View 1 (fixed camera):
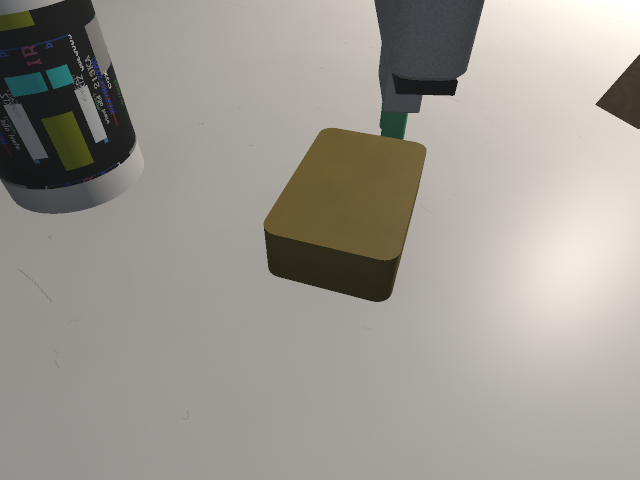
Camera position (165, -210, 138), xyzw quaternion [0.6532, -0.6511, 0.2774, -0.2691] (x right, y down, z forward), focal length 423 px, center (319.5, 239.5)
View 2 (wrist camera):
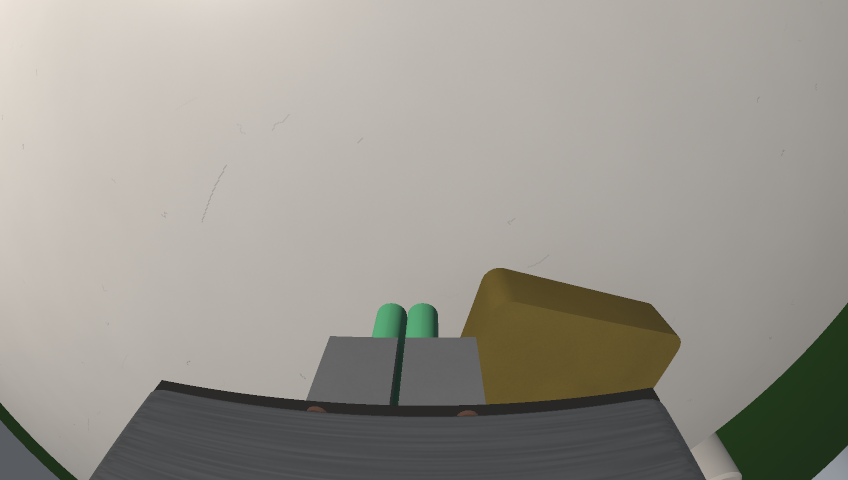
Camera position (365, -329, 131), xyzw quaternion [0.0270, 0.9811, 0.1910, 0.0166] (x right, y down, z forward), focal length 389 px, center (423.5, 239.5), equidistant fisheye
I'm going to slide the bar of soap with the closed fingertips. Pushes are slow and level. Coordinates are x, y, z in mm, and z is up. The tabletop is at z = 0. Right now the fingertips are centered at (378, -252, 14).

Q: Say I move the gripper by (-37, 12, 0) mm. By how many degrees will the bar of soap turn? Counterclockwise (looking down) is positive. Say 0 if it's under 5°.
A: 0

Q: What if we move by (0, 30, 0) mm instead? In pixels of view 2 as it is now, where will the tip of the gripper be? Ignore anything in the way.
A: (413, 379)
